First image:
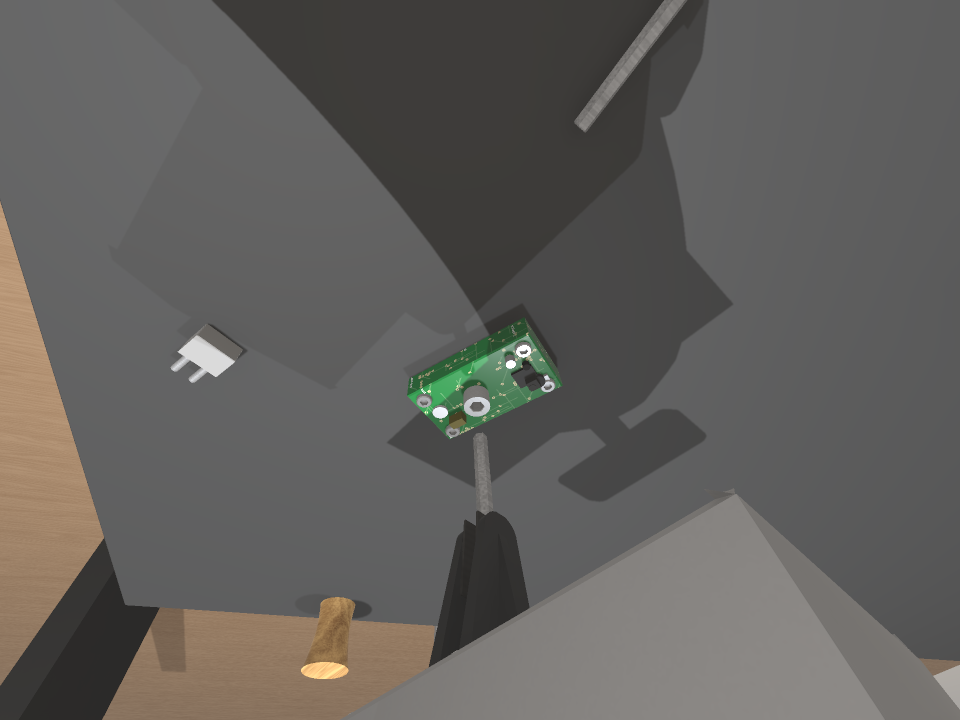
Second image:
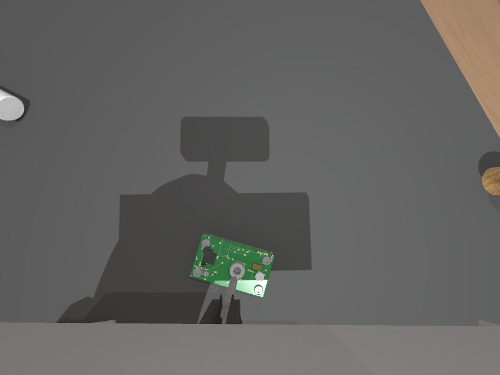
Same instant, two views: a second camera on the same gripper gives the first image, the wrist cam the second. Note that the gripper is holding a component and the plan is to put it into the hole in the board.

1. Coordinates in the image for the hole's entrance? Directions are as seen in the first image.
(477, 406)
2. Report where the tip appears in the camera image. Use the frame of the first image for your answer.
(480, 436)
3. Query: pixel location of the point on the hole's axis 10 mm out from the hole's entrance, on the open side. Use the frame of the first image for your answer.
(478, 423)
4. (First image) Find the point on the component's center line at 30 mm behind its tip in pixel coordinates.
(484, 500)
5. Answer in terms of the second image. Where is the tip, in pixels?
(234, 279)
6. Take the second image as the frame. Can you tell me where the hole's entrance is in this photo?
(237, 271)
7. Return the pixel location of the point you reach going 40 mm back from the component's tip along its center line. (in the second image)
(226, 308)
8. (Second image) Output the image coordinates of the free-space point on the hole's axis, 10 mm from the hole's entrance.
(236, 275)
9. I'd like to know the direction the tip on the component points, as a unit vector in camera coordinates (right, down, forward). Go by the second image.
[0.00, 0.07, 1.00]
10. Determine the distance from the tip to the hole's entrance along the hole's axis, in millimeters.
19 mm
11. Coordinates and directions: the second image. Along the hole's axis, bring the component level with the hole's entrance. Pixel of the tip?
(235, 271)
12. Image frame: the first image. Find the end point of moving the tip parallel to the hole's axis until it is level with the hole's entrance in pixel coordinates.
(477, 404)
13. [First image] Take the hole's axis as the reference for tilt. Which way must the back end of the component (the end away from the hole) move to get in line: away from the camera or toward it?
Away from the camera
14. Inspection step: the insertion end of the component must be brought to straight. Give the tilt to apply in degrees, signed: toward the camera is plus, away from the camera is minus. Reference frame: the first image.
2°
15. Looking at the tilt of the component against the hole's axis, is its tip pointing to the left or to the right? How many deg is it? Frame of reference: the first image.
0°
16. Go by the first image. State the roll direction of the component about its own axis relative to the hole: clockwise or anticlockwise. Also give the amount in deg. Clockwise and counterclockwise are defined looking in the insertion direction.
Anticlockwise, 4°
